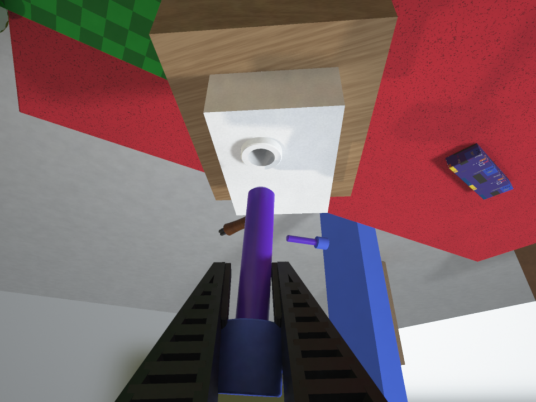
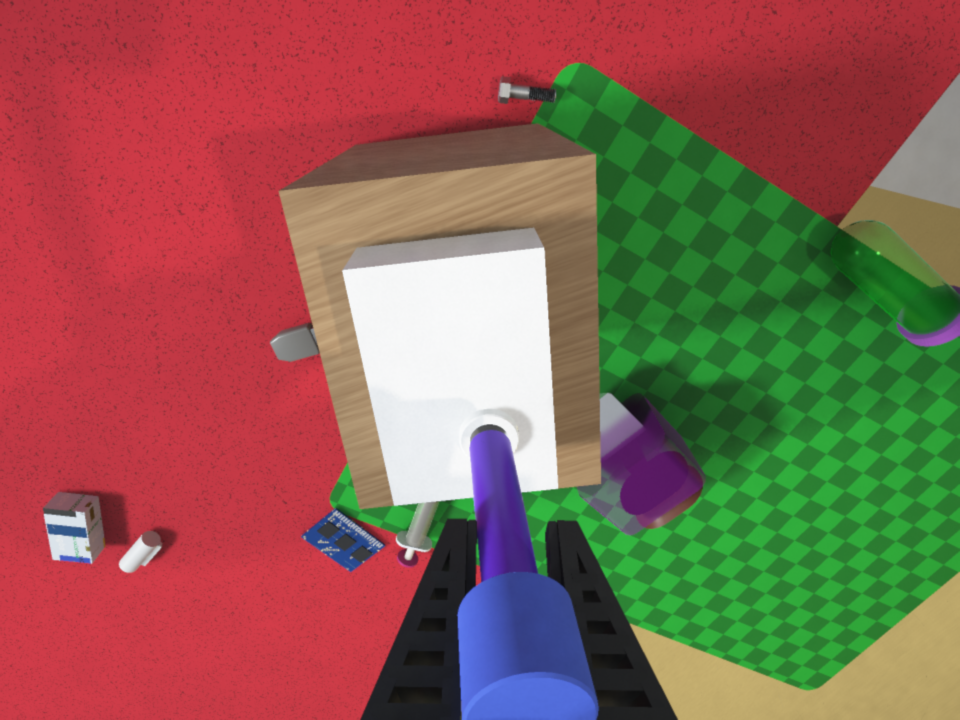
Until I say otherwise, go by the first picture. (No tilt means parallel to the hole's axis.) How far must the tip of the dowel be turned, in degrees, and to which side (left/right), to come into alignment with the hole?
2.3 degrees, left

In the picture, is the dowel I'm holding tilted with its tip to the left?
No

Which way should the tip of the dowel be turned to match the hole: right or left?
Left

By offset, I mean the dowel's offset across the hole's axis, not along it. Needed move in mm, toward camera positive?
6.9 mm

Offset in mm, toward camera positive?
-6.9 mm

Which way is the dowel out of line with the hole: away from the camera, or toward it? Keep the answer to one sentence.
It is out of line away from the camera.
